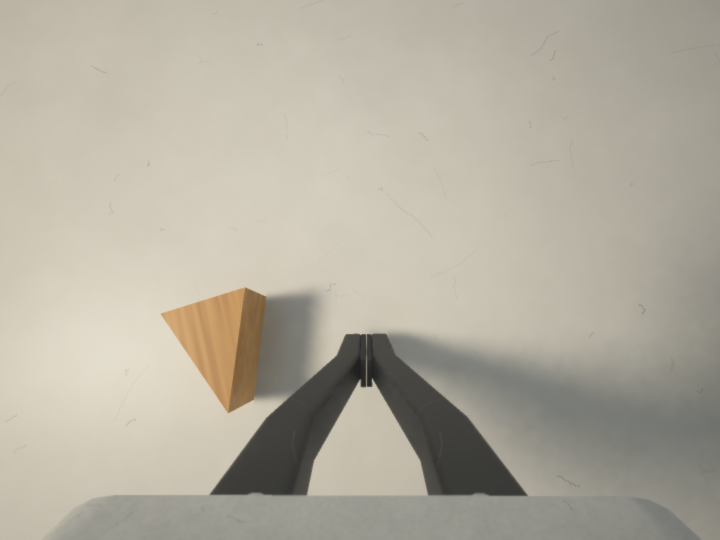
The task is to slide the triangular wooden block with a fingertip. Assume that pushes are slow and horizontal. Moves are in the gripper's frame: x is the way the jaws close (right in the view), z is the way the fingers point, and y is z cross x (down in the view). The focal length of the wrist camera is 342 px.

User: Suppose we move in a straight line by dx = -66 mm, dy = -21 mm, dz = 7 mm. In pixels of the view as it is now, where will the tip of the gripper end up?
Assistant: (227, 299)

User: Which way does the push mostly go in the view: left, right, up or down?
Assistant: left

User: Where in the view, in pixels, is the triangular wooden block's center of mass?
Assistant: (226, 336)

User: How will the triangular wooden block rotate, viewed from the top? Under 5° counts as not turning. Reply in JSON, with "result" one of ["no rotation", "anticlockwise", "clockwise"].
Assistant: {"result": "anticlockwise"}

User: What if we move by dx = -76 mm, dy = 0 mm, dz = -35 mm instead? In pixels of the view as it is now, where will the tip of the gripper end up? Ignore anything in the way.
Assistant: (157, 379)

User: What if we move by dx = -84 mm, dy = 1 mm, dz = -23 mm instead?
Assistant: (156, 369)

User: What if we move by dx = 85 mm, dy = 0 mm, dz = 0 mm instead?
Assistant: (552, 344)
